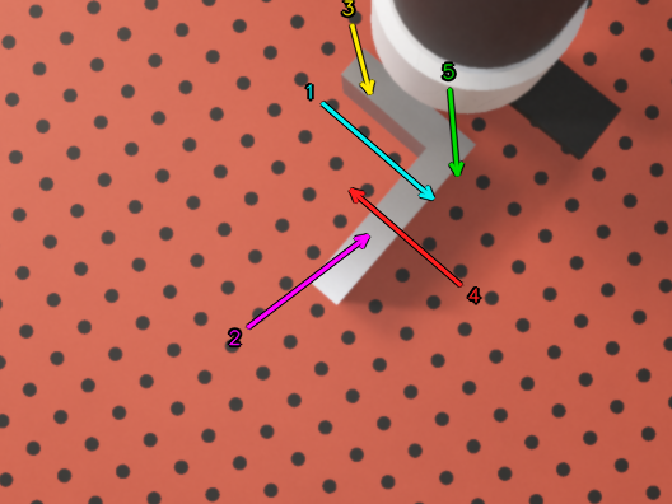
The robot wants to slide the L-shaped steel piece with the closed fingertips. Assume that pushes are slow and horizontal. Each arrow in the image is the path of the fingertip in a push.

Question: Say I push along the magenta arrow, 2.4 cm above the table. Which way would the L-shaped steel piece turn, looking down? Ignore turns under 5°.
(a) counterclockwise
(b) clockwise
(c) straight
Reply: a
